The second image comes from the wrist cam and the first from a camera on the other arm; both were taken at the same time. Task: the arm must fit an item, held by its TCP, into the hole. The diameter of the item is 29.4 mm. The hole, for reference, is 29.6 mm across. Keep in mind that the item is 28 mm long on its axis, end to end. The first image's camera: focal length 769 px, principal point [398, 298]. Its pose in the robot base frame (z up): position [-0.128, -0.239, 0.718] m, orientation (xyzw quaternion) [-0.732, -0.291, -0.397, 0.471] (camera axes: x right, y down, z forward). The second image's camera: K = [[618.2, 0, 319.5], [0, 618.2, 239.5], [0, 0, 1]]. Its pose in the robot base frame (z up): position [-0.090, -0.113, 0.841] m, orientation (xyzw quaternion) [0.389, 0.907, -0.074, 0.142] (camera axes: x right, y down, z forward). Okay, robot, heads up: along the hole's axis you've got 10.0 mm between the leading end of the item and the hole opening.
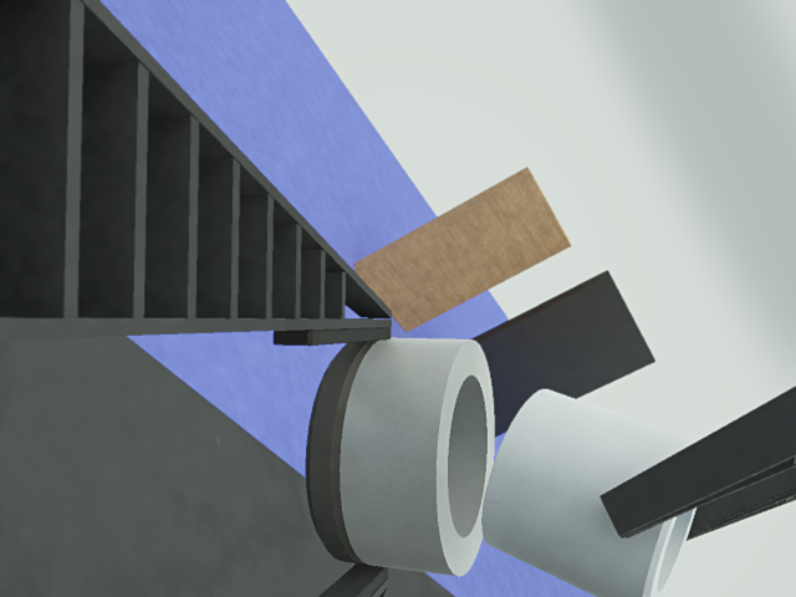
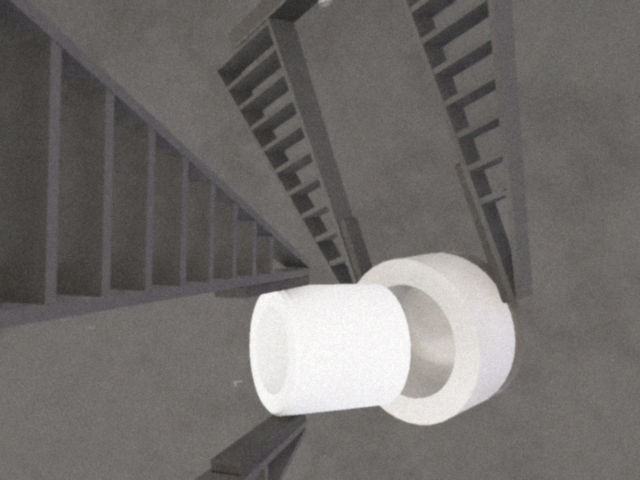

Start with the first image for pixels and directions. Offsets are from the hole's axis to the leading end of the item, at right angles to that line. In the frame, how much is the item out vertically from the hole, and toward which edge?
1.5 mm, toward the bottom edge
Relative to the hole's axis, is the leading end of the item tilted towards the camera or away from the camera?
away
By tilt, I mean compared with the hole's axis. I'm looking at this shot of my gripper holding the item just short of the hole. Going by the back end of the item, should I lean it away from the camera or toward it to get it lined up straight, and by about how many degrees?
Away from the camera, 8°
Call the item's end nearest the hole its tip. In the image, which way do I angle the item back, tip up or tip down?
Tip down
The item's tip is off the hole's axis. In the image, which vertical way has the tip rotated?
Up
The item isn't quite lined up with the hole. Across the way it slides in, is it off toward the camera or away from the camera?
toward
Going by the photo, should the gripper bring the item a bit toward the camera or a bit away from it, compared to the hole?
A bit away from the camera, 1.5 mm.
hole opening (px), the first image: [469, 454]
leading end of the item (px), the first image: [521, 467]
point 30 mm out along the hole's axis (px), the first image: [638, 467]
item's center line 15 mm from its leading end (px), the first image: [601, 500]
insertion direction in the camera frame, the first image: [-0.94, 0.00, 0.34]
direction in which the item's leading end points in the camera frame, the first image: [-0.83, -0.26, 0.50]
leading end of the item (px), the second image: [376, 343]
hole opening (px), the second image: [406, 341]
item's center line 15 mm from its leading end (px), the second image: [322, 346]
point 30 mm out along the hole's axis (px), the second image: [324, 367]
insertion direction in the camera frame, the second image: [0.71, -0.08, 0.70]
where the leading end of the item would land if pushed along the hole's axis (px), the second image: [400, 335]
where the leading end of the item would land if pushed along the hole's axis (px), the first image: [467, 463]
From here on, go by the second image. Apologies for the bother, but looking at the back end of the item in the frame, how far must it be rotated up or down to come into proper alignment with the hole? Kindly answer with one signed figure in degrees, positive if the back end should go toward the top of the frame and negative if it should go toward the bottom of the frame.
-11°
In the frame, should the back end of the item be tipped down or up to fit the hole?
down
